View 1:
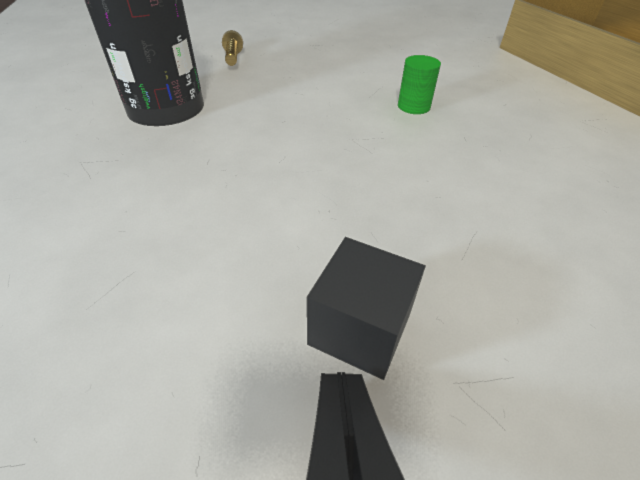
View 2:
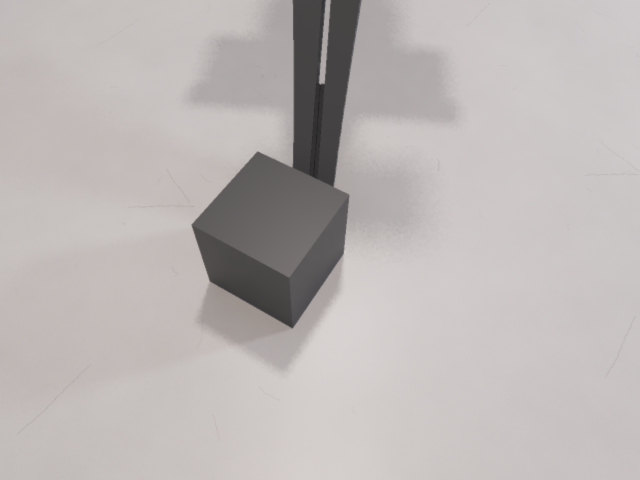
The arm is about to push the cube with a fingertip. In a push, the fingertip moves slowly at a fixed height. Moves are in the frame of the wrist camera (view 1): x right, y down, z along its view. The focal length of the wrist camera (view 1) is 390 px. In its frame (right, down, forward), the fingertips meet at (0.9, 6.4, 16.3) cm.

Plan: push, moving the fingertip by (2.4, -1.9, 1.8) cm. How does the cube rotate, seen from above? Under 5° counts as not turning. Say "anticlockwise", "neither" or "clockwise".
anticlockwise

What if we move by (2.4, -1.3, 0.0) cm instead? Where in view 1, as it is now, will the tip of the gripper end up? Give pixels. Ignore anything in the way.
(398, 360)

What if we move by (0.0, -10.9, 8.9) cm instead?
(333, 169)
